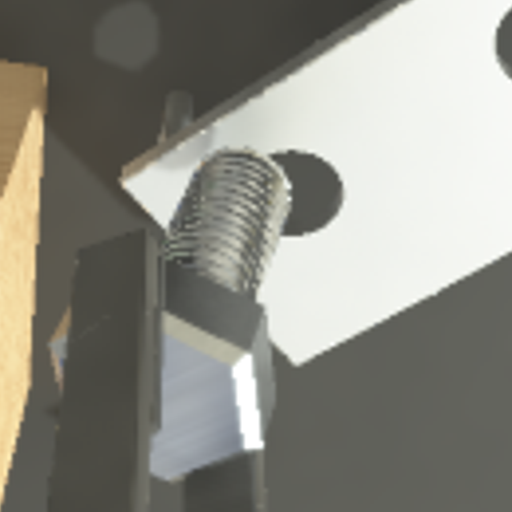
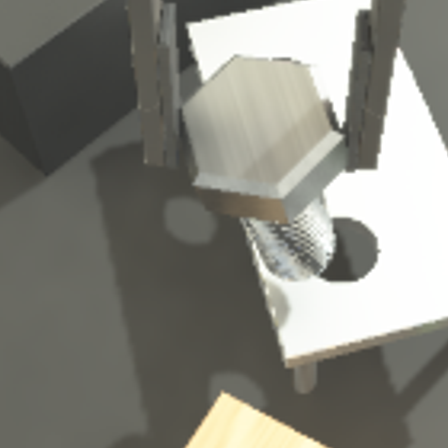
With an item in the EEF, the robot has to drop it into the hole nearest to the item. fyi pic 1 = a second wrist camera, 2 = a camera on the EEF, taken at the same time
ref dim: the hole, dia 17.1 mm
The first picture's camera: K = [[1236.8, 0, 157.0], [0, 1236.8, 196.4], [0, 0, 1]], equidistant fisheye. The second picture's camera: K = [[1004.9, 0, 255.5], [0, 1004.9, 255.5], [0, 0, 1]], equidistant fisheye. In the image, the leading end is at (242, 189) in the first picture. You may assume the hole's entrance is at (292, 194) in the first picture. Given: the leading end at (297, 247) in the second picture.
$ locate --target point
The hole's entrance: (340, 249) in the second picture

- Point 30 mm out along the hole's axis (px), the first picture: (291, 313)
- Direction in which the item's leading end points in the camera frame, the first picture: [0.26, -0.50, 0.82]
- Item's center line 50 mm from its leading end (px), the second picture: (257, 124)
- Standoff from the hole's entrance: 8.7 mm
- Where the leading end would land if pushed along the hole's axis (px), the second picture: (297, 268)
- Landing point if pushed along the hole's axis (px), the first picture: (244, 158)
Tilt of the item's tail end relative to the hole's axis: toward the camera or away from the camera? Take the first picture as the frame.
Toward
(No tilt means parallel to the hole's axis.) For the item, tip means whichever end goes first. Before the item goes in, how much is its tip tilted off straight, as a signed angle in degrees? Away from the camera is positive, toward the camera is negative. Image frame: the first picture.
+4°
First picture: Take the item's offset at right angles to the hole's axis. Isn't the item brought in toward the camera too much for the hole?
Yes
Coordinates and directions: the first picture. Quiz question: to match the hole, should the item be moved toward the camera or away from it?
Away from it
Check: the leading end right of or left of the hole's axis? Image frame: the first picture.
Left
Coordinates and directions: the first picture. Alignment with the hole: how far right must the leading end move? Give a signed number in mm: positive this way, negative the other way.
+7.9
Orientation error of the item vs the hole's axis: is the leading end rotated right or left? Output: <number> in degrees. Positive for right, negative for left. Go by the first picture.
+10
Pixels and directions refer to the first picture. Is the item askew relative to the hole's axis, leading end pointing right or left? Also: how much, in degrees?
Right, 10°
